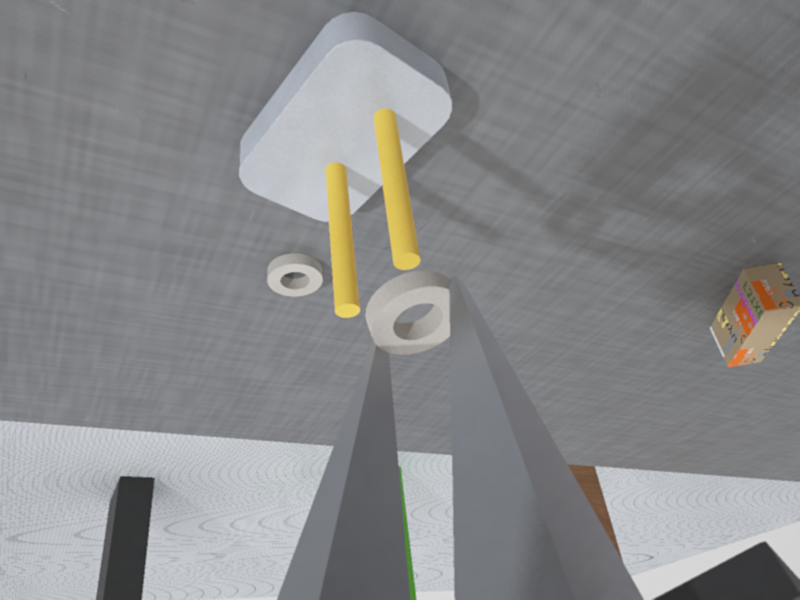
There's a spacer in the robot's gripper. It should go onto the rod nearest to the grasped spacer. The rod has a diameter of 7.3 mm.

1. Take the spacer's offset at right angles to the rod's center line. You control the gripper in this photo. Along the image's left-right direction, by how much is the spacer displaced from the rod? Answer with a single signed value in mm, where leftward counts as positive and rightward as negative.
+1 mm
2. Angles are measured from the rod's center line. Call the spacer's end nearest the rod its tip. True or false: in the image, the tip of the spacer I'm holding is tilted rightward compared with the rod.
False
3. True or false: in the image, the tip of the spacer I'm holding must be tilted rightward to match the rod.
True
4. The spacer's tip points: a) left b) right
a
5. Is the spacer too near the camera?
No
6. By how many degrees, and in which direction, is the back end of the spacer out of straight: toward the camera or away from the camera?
8.5°, toward the camera
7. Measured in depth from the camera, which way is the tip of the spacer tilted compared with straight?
Away from the camera
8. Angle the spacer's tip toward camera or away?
toward
